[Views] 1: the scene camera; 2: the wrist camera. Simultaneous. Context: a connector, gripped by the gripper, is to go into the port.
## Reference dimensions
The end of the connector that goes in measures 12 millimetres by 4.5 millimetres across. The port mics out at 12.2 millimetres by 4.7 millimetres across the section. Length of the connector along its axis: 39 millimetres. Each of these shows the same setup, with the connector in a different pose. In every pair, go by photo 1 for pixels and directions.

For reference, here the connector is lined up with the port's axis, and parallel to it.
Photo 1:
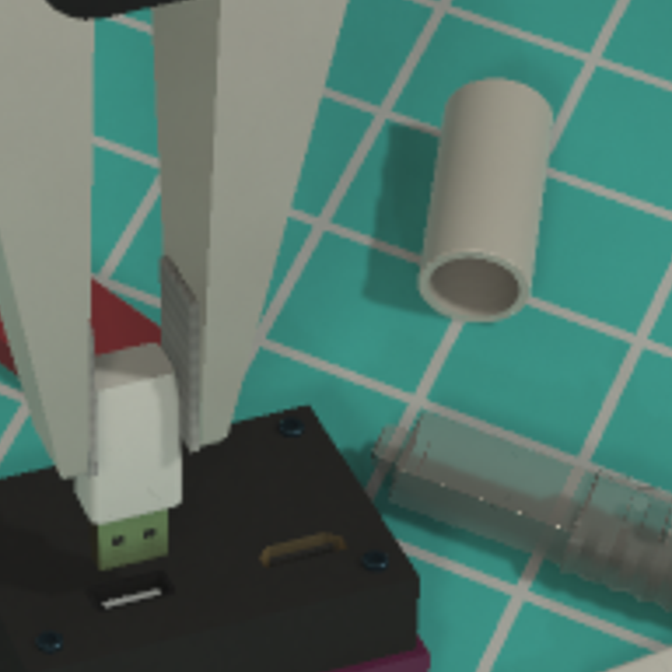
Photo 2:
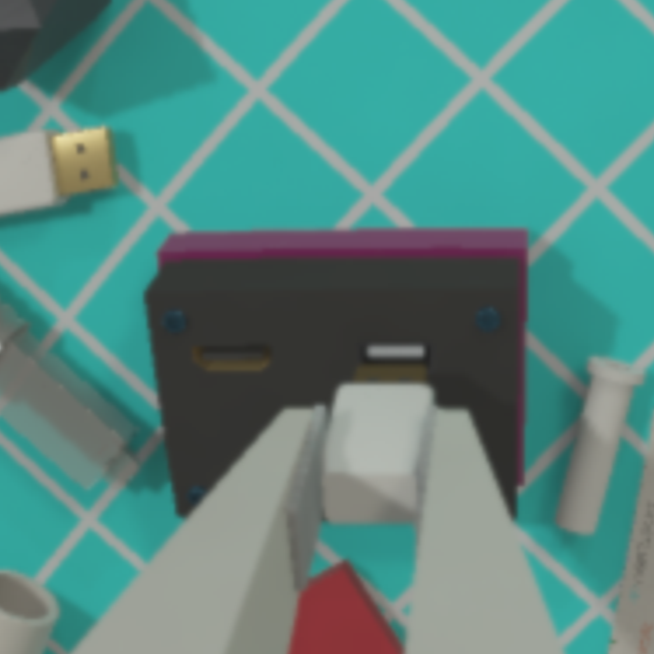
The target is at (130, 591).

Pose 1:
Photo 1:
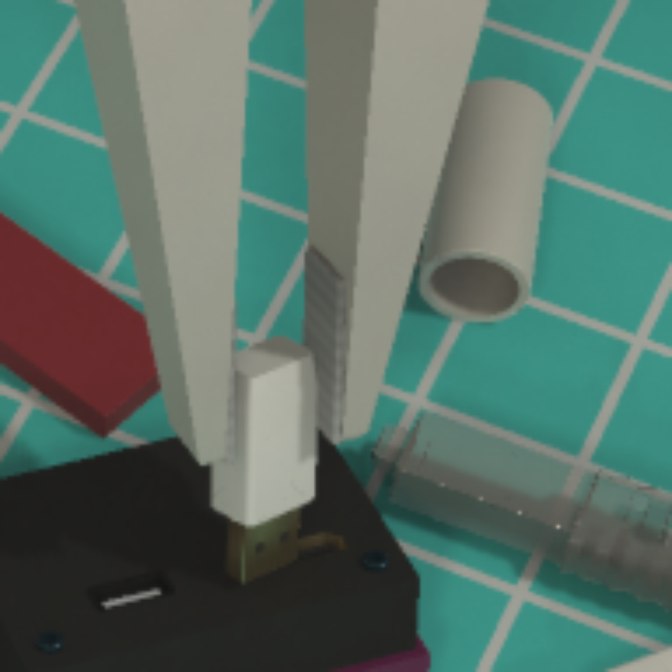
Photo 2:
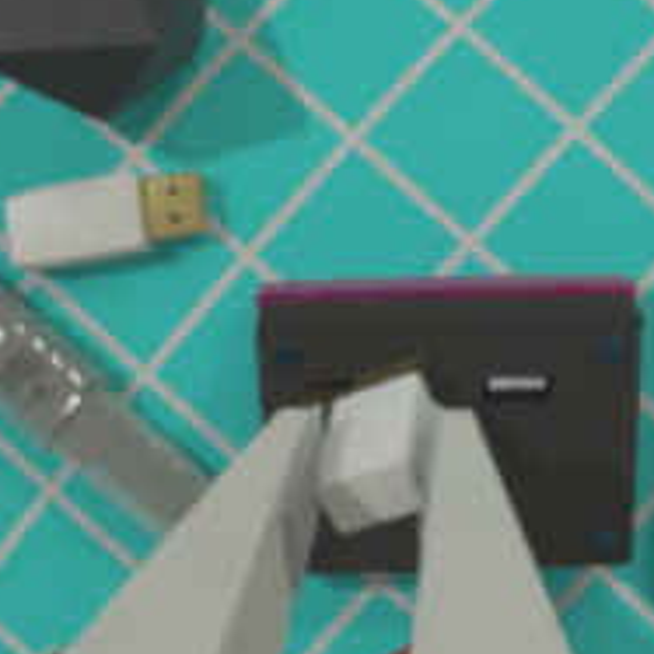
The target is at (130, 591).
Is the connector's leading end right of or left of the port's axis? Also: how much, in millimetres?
21 mm right
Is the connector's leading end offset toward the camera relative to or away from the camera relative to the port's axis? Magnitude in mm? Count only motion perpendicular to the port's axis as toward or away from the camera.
5 mm away
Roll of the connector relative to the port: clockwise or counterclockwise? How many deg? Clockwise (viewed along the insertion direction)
21° counterclockwise
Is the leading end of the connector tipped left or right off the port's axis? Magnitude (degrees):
1° left

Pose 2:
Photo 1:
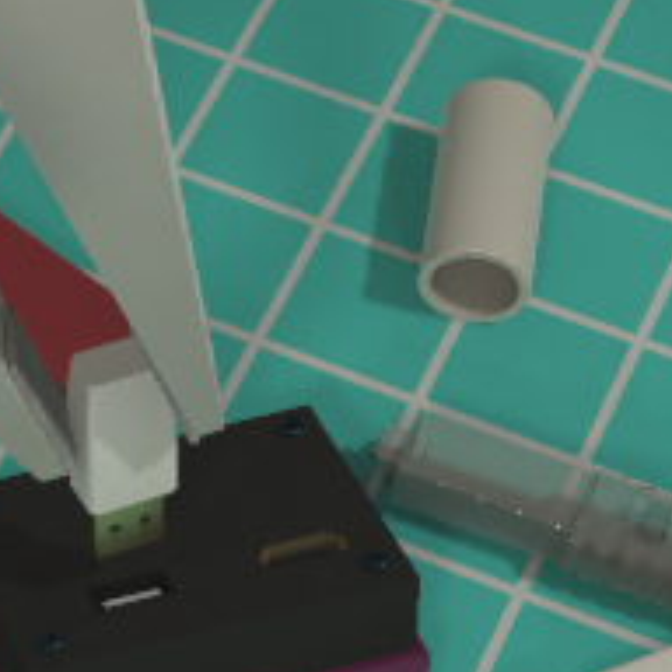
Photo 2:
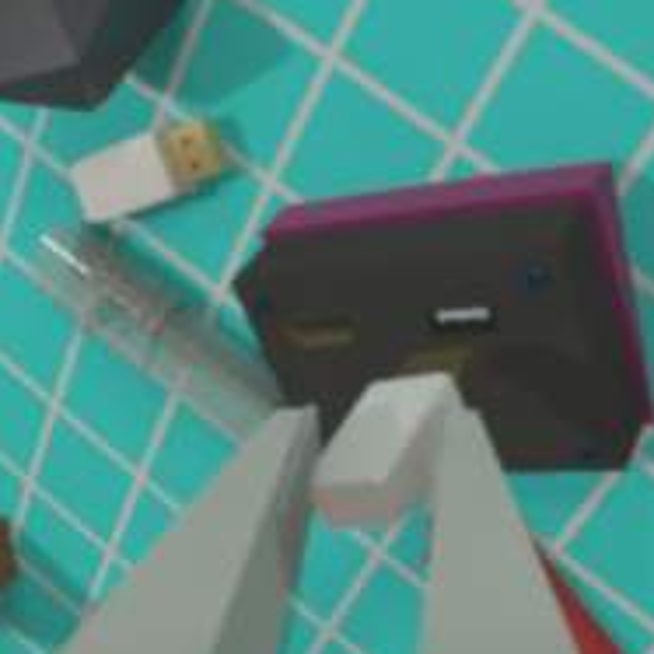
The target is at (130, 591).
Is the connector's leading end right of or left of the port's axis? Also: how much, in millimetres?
1 mm left
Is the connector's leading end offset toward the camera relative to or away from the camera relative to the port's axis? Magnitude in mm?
1 mm away
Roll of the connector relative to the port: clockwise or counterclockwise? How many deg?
4° counterclockwise
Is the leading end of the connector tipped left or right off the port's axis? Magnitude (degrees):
0°
